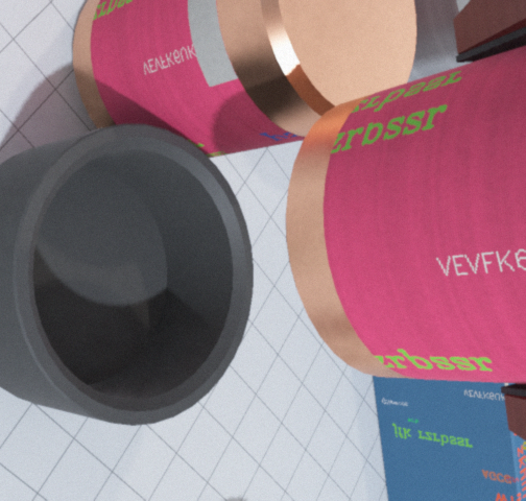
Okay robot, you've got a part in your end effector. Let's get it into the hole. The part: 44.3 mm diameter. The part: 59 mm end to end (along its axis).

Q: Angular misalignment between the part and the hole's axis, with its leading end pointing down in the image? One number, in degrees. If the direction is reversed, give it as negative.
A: 3.5
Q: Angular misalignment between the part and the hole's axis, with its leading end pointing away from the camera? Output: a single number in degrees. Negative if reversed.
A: 1.2
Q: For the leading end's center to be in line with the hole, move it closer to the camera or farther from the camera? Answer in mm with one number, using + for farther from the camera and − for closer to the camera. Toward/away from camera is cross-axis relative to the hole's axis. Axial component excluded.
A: -15
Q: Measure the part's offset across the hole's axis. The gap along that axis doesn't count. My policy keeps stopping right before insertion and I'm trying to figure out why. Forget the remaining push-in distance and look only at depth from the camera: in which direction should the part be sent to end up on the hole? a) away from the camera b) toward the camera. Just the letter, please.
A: b
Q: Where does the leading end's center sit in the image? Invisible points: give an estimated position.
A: (370, 238)
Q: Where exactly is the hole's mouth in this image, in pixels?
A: (150, 273)
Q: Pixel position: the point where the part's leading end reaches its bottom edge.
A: (382, 362)
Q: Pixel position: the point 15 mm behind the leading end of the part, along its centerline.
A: (455, 227)
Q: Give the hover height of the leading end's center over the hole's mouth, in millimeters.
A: 39
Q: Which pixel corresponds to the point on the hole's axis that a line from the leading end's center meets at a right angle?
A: (310, 270)
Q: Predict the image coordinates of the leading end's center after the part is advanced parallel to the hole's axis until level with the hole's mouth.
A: (209, 247)
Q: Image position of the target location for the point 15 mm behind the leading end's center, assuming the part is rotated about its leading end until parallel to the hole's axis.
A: (456, 233)
